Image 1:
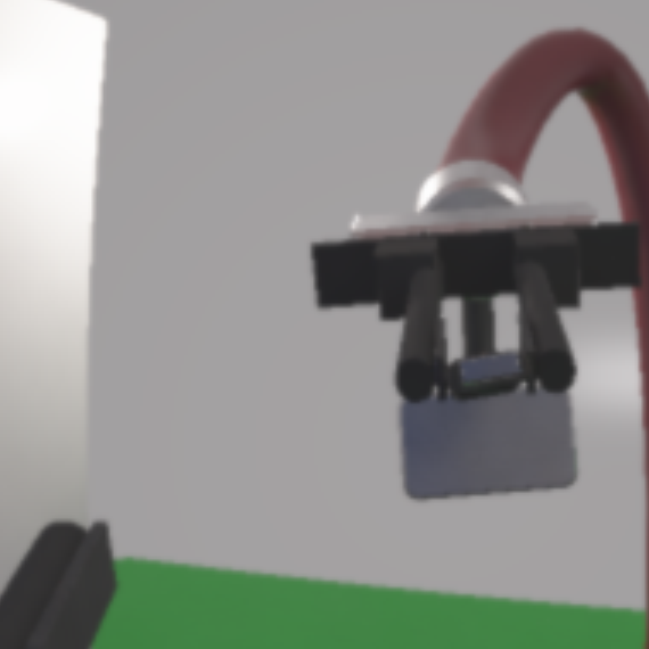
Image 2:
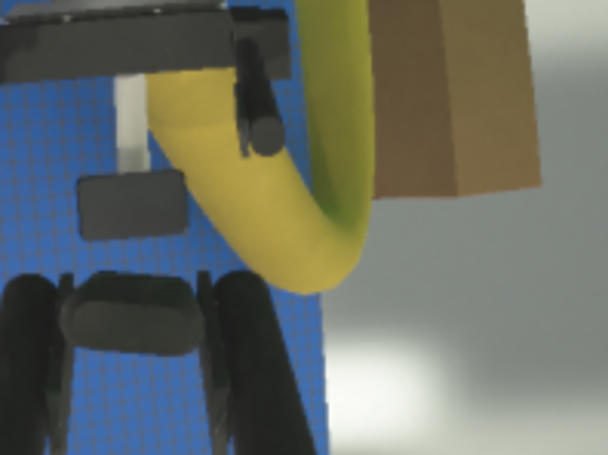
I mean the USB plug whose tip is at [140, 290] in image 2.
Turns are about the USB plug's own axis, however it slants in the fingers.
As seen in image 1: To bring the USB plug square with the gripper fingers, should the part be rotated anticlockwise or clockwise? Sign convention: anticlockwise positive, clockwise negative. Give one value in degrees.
-6
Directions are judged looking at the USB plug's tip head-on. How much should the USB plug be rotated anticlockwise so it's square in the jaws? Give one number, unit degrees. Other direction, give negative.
-6
